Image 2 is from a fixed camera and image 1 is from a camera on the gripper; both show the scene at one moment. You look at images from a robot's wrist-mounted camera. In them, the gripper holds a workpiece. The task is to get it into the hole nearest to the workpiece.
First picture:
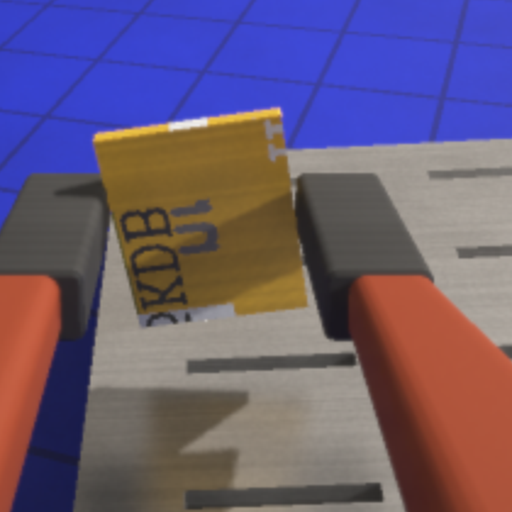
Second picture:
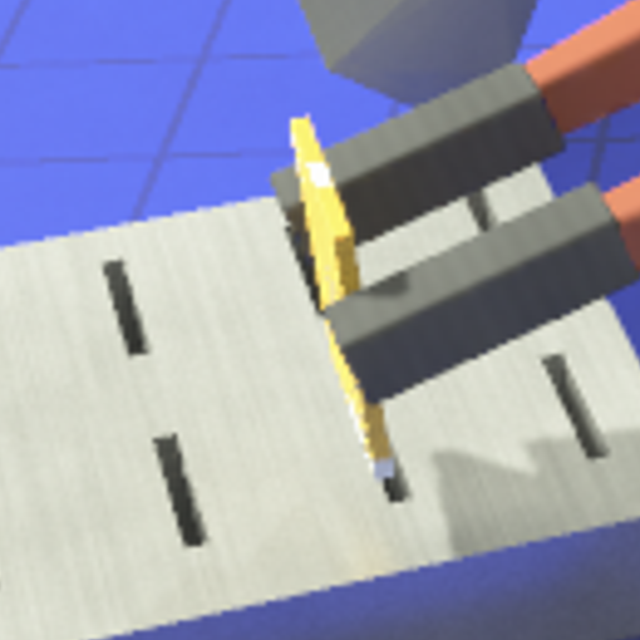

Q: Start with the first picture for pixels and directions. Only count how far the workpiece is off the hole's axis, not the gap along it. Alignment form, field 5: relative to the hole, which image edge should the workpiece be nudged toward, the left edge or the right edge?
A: Right edge
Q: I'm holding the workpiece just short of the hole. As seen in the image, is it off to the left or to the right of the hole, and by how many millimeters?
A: To the left, 6.4 mm
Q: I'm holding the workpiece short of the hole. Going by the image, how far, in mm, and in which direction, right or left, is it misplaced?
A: 6.4 mm, left
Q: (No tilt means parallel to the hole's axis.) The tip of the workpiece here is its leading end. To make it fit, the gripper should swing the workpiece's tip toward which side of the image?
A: Left
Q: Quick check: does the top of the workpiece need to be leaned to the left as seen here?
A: No.
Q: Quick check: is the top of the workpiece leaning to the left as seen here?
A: Yes.
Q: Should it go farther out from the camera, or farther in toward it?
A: Farther in toward the camera, 1.8 mm.
